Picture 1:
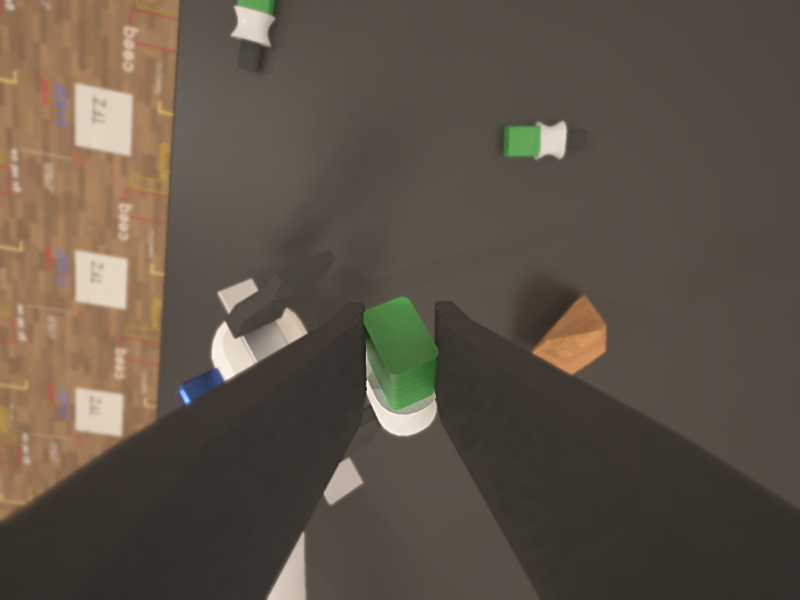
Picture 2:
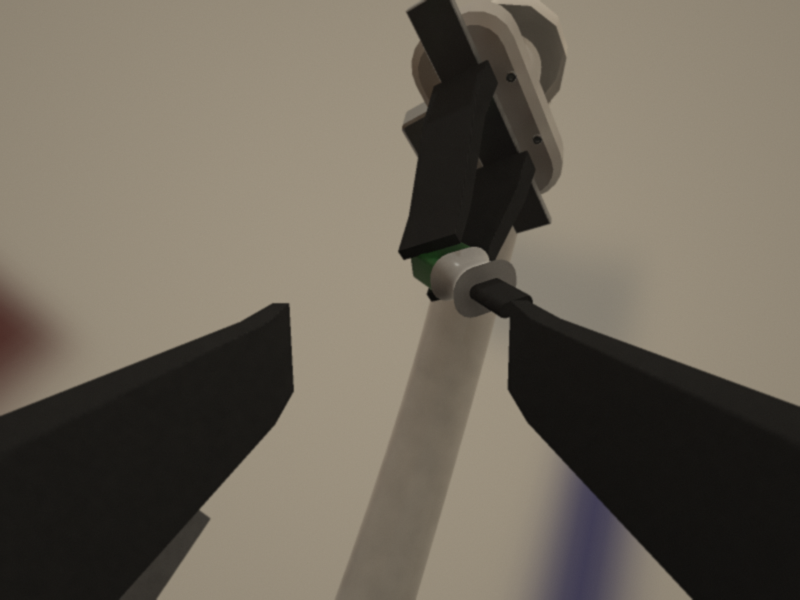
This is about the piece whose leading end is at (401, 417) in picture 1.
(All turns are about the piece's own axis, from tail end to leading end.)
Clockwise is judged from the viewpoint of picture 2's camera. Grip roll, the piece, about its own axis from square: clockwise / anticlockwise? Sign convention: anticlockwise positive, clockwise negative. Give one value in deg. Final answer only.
-24

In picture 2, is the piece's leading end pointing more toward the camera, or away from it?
toward
